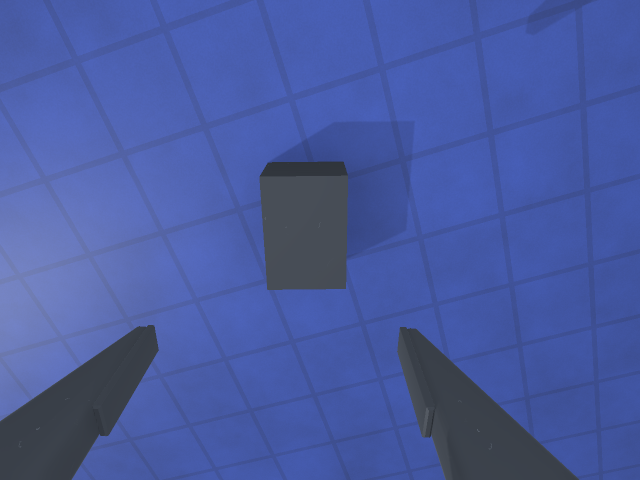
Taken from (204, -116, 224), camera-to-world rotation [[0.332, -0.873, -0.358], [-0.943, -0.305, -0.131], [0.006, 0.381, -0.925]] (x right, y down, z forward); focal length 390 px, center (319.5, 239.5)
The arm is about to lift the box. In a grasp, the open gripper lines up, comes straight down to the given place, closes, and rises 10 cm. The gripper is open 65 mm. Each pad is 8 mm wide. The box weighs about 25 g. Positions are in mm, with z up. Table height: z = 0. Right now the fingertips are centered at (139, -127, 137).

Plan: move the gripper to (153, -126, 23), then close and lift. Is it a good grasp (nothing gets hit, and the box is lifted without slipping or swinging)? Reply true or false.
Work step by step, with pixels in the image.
Open fingertips: (241, 182) and (364, 183)
Their height above the table: 23 mm
Way in: clear.
The fingers overlap it by 13 mm from their tips.
Width at the pads: 43 mm
Once gripped, the pads press on it head-on.
Weight: about 25 g
Center of mass: (306, 224), 25 mm horizontally from the middle of where it's gripped
The pads can hold that.
Answer: true

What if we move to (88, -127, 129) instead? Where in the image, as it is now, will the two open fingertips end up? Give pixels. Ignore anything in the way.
(137, 444) and (332, 445)

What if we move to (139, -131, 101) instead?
(205, 278) and (388, 280)

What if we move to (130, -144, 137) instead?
(208, 378) and (437, 379)

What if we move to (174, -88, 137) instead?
(10, 165) and (301, 168)
